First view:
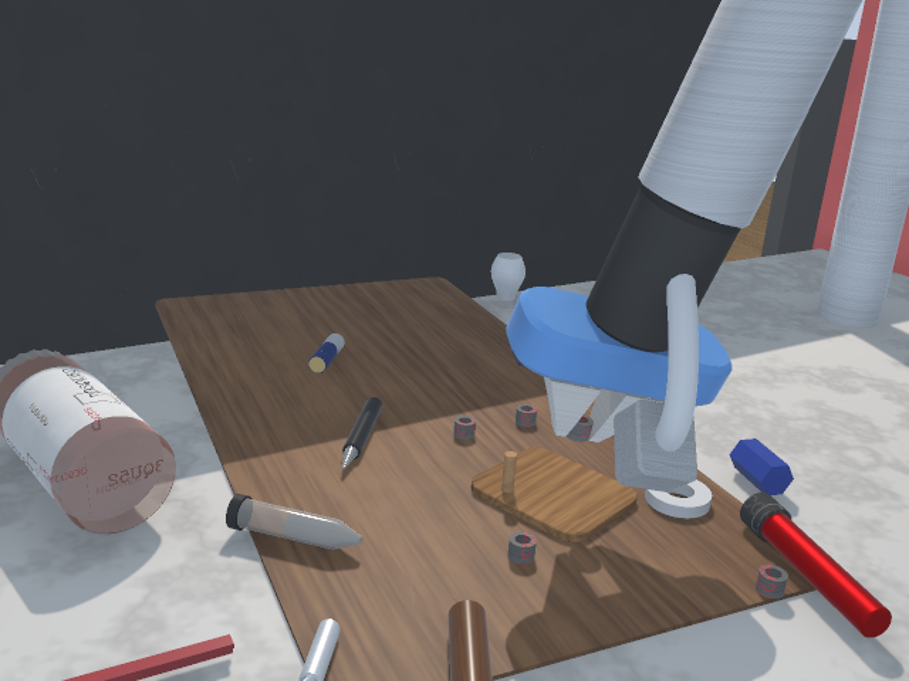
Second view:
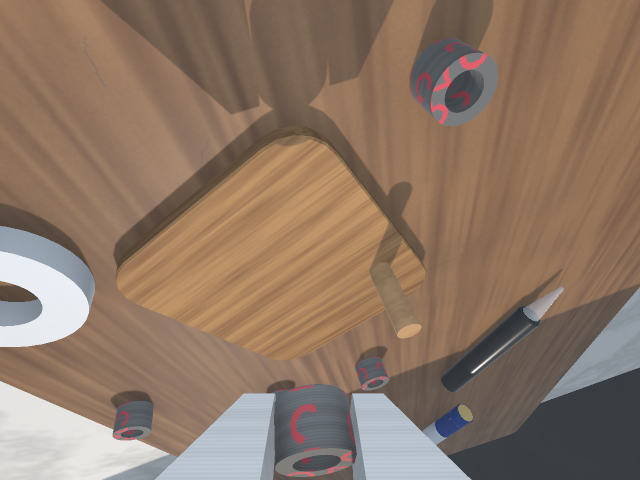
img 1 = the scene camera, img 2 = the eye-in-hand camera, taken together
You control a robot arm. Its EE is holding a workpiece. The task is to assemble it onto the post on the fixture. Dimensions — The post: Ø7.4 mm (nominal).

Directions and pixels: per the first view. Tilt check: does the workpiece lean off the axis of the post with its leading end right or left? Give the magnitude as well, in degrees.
Left, 7°

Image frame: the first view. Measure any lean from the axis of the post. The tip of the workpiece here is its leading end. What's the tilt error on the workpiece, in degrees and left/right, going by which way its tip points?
7° left

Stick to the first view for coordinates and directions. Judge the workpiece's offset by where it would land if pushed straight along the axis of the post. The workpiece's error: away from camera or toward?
Toward the camera.
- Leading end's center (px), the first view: (576, 435)
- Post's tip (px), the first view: (510, 454)
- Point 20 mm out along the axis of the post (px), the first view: (513, 423)
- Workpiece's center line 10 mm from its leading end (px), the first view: (580, 420)
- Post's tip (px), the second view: (409, 331)
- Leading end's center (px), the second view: (310, 401)
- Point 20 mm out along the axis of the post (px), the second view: (442, 400)
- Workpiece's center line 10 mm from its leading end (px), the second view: (316, 457)
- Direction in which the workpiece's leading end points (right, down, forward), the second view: [-0.12, -0.67, 0.74]
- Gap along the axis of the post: 19 mm
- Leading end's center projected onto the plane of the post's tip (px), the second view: (293, 322)
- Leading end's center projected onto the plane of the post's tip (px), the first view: (572, 464)

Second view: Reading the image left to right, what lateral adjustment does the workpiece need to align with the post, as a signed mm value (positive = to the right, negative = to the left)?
+27 mm

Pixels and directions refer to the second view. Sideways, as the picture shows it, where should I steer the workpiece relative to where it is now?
Further right

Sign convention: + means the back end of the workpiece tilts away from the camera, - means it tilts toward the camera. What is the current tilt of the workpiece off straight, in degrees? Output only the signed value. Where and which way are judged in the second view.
-5
